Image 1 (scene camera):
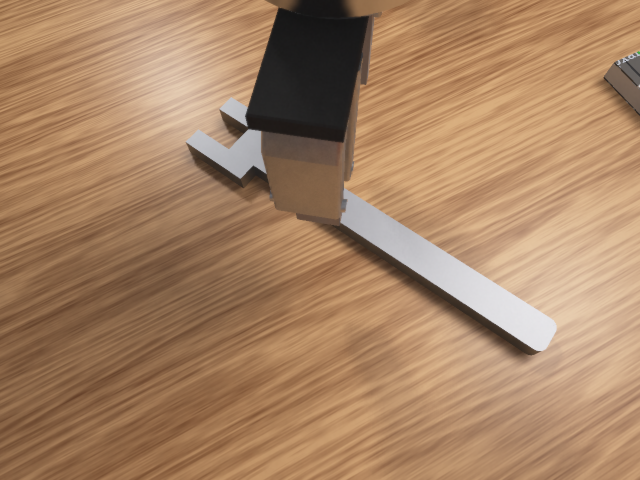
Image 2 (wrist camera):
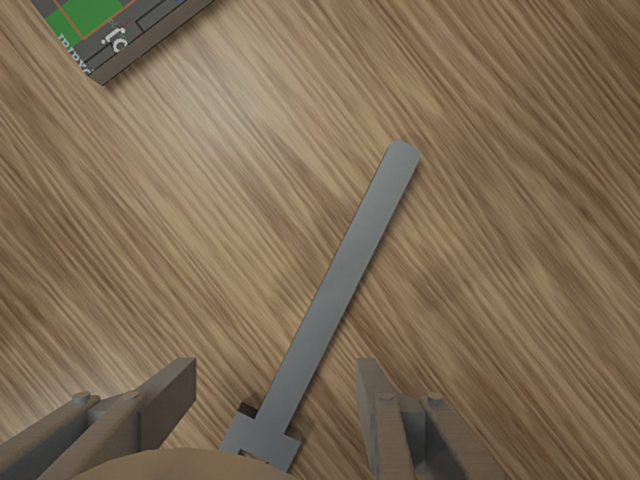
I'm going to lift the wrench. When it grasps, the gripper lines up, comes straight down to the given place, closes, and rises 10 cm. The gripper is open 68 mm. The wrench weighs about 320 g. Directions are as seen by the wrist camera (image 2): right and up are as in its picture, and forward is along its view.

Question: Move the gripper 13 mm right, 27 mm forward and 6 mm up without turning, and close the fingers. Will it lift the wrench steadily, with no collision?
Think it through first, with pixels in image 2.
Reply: Open fingertips: (241, 344) and (374, 344)
Their height above the table: 16 mm
Way in: clear.
Between the pads: nothing. They close 6 mm short of it.
Answer: No
